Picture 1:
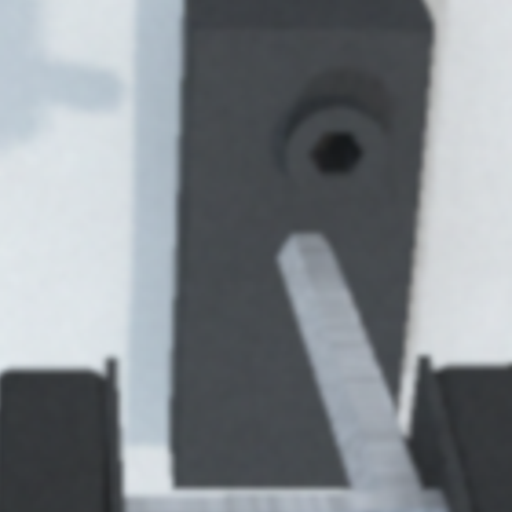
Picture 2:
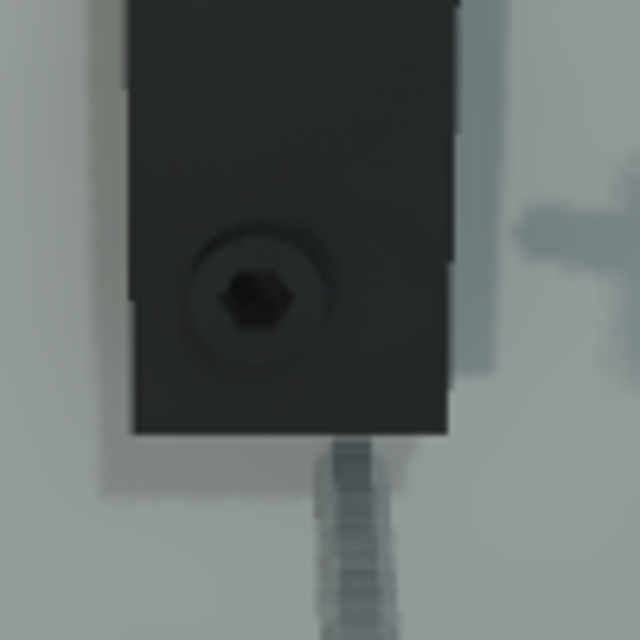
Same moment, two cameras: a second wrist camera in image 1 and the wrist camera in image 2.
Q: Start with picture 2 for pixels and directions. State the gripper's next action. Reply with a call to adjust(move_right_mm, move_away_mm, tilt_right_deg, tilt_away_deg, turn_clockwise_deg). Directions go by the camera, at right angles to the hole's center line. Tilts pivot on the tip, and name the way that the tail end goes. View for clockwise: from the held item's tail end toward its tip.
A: adjust(-7.3, -3.3, 1, -9, 0)

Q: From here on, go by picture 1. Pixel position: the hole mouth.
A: (336, 154)

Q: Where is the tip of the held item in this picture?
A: (305, 255)

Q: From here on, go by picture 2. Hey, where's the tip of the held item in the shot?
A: (350, 463)

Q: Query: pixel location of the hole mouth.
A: (257, 300)

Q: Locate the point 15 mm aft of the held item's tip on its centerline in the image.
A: (355, 567)

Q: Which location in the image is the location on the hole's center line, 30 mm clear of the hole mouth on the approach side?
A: (261, 427)

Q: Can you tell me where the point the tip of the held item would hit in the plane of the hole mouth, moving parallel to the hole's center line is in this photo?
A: (335, 327)

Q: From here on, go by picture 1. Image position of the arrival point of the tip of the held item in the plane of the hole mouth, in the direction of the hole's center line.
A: (278, 134)
